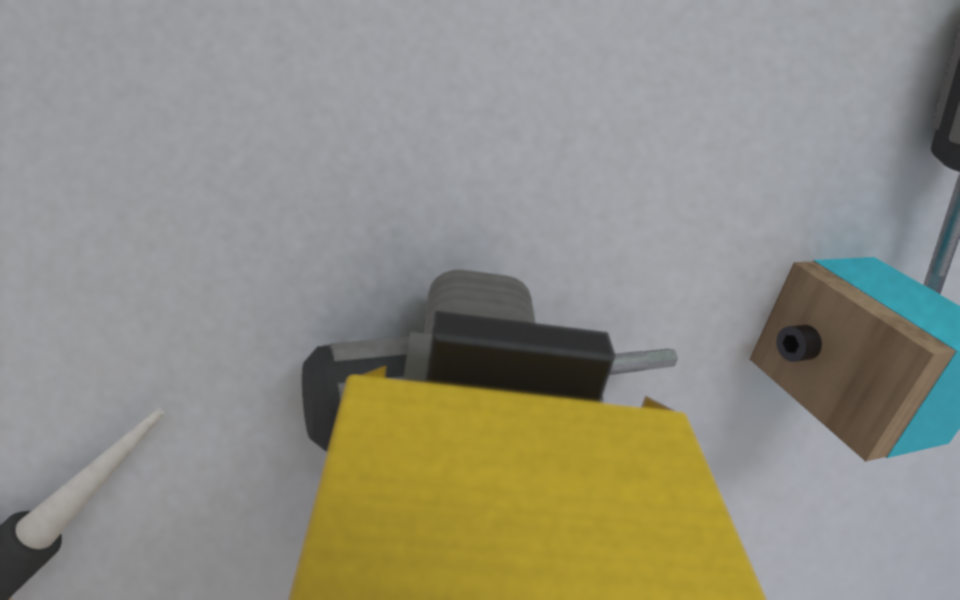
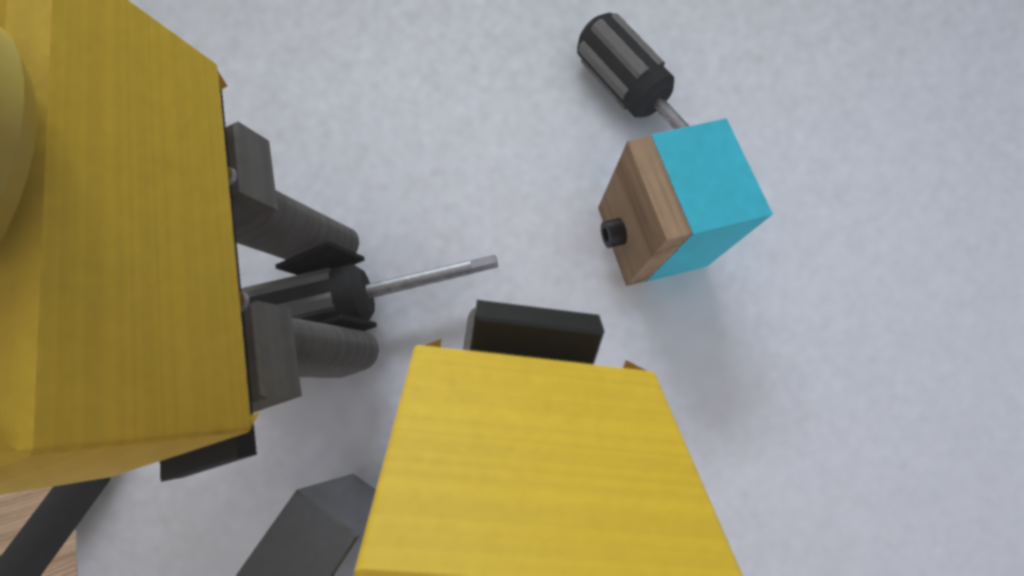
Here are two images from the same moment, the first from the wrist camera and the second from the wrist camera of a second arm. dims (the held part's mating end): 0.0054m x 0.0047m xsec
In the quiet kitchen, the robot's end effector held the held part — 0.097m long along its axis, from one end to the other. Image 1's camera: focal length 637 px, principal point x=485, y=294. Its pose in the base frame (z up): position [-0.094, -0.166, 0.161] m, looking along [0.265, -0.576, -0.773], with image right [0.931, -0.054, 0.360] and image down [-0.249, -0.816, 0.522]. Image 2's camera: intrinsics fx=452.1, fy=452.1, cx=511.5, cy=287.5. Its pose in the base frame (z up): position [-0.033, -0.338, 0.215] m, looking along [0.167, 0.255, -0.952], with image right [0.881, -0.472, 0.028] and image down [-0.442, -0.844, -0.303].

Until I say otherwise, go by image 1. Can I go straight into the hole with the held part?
Yes. It's lined up and straight, so push it straight in.
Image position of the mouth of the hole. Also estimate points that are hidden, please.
x=790, y=344
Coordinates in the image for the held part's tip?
x=672, y=357
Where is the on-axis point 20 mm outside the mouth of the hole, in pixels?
x=739, y=350
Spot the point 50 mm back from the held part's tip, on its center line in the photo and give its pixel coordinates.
x=505, y=376
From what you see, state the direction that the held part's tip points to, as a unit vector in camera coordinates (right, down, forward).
[0.92, -0.06, 0.39]
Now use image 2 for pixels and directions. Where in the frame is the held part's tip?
x=496, y=260
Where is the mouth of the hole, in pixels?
x=605, y=234
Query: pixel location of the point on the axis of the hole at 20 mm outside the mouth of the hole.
x=556, y=246
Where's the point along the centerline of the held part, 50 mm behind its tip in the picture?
x=365, y=292
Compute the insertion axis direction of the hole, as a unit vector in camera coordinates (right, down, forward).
[0.97, -0.24, 0.10]
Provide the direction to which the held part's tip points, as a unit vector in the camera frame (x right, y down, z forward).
[0.97, -0.24, 0.10]
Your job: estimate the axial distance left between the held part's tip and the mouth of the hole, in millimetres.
43.7 mm
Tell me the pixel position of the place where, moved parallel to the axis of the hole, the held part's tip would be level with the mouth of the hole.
x=605, y=234
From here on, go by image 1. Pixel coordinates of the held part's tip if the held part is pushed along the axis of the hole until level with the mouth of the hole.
x=790, y=343
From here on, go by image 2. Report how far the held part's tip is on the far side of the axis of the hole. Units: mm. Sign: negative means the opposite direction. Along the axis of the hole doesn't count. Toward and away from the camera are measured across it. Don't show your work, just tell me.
0.3
